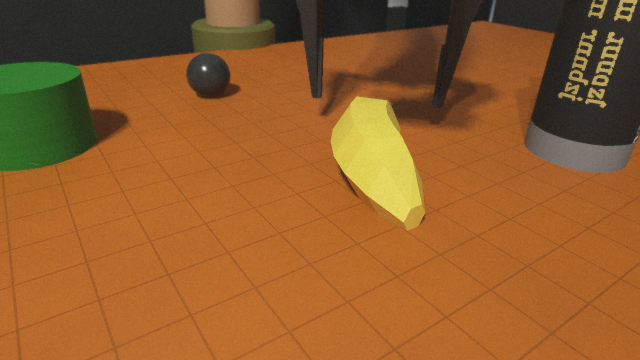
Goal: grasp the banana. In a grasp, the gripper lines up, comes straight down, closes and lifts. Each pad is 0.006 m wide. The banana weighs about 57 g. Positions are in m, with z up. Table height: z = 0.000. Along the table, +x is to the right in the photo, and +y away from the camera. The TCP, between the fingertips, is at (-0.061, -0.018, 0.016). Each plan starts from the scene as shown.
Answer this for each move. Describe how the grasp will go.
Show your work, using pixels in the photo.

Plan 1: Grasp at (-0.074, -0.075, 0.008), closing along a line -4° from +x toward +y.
Open fingertips: (294, 152) and (429, 159)
Their height above the table: 0.008 m
Way in: clear.
The fingers overlap it by 0.023 m from their tips.
Width at the pads: 0.034 m
Once gripped, the pads press on it head-on.
Weight: about 57 g
Center of mass: (372, 145), 0.003 m horizontally from the middle of where it's gripped
The pads can hold that.
Answer: It's held firmly, and lifts cleanly.

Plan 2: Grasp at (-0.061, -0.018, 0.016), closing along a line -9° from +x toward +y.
Open fingertips: (321, 97) and (432, 106)
Their height above the table: 0.016 m
Way in: clear.
Between the pads: nothing. They close 0.010 m to the side of it.
Answer: The fingers miss it, and close on air.
